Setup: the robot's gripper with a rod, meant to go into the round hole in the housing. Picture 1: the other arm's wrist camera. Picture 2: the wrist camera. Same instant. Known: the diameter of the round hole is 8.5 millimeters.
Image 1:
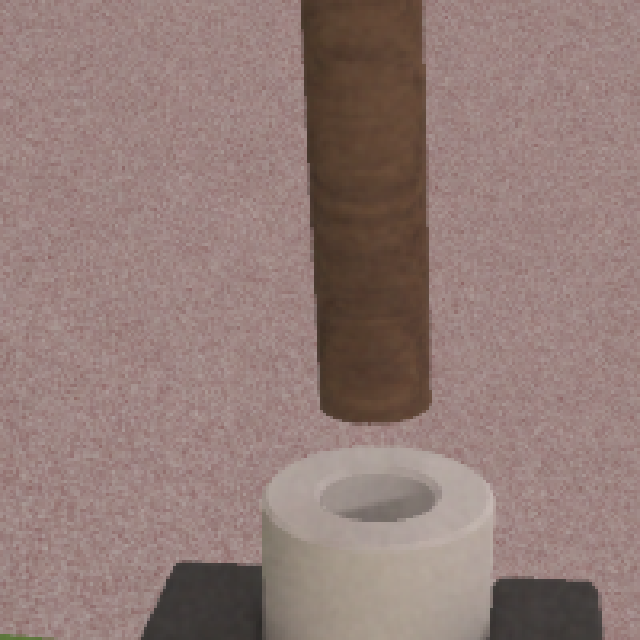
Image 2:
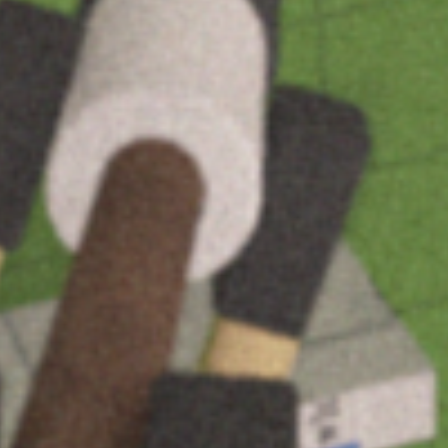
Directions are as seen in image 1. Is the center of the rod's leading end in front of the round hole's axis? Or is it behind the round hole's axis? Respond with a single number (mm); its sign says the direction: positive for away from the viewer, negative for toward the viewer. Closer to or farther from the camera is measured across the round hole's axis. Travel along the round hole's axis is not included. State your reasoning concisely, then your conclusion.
Image 1: tip at (375, 402), round hole at (377, 492)
Image 2: tip at (152, 187), round hole at (152, 190)
Let g be the gap along the axis, d the offset away from image 1's camera, and s the offset to the right in image 1
s ≈ -0.2 mm
In image 1 it looks 6.6 mm out along the axis: 0.9 g + 0.44 d = 6.6
In image 2 it looks -0.2 mm out along the axis: 0.36 g - 0.93 d + 0.07 s = -0.2
Solving: g = 6.1 mm, d = 2.6 mm
So: +2.6
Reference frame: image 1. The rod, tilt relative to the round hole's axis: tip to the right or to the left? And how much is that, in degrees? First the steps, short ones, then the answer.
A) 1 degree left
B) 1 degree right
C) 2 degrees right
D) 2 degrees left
Tip at (375, 402)
20 mm back along its center line: (366, 135)
If it were straight, that would be at (377, 136)
The difference has a component of 10.9 px to the left
At about 14.49 px/mm, that's 10.9 / 14.49 = 0.8 mm
Its rear end leans asin(0.8 / 20) = 2° that way, so its tip points to the right
So: C
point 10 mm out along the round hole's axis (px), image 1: (378, 366)
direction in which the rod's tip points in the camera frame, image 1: [0.04, 0.92, 0.39]
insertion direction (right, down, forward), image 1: [0.00, 0.91, 0.41]
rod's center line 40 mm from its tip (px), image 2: (94, 405)
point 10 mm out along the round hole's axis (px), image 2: (144, 236)
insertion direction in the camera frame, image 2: [0.10, -0.36, 0.93]
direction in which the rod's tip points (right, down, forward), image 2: [0.14, -0.33, 0.93]
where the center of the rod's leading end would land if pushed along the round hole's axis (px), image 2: (156, 160)
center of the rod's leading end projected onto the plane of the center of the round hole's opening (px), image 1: (375, 477)
